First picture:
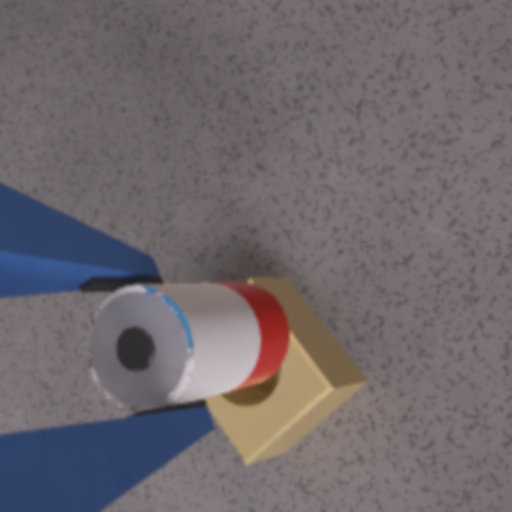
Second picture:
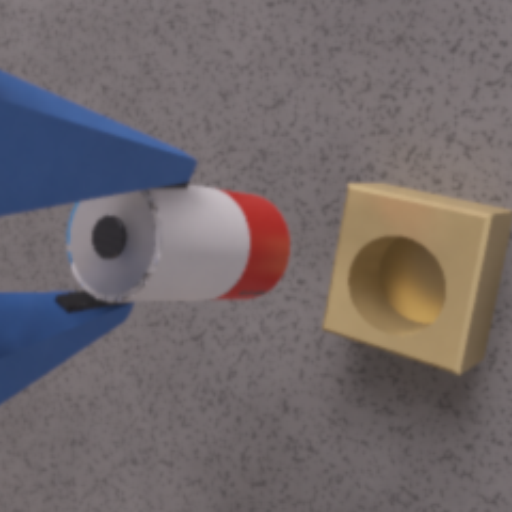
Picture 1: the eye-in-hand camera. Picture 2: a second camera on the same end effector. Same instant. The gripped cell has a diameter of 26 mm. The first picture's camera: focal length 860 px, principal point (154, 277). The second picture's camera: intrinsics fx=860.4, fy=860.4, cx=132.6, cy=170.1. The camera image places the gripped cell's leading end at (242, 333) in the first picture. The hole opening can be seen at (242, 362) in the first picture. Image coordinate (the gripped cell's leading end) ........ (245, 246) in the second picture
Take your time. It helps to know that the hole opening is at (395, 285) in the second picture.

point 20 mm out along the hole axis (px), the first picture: (205, 368)
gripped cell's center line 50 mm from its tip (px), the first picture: (137, 349)
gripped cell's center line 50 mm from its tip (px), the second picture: (110, 237)
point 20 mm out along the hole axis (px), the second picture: (366, 293)
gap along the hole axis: 38.5 mm
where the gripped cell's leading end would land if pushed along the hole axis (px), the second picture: (312, 237)
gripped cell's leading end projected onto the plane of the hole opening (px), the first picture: (313, 326)
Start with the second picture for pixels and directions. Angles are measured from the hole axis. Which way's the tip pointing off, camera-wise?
Toward the camera.
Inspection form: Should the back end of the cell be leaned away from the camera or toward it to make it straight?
The back end should be leaned 2° toward the camera.
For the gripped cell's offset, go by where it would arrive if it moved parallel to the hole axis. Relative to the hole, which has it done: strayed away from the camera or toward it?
away
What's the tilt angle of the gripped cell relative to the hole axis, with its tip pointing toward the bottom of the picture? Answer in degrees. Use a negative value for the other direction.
7
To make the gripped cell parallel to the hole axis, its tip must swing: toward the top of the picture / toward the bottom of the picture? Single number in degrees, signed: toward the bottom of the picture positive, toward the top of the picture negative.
-7
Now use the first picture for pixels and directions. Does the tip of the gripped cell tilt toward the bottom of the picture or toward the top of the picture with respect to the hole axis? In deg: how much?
up, 2 degrees
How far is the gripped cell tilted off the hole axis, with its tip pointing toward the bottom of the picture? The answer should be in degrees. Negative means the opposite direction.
-2
